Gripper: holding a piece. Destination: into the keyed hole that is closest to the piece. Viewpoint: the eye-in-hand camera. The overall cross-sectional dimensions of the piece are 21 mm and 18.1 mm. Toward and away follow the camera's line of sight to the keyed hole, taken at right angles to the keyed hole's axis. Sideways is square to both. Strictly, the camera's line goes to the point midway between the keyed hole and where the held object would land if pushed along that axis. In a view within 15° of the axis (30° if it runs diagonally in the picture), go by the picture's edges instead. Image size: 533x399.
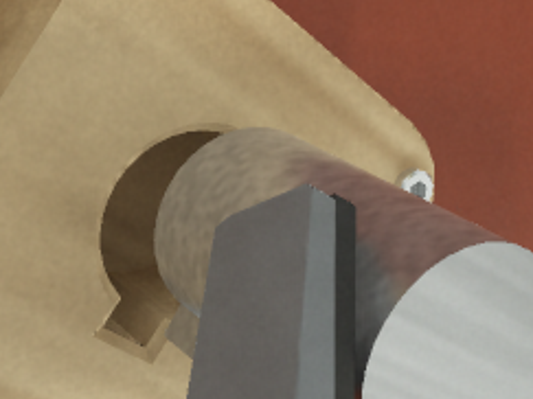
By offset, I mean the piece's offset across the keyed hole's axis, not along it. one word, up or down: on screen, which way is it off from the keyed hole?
up
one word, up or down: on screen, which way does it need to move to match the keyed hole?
down
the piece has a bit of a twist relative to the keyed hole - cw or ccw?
ccw
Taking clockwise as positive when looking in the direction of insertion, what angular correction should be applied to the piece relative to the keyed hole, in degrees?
5°
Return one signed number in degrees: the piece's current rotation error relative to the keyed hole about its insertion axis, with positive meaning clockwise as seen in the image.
-5
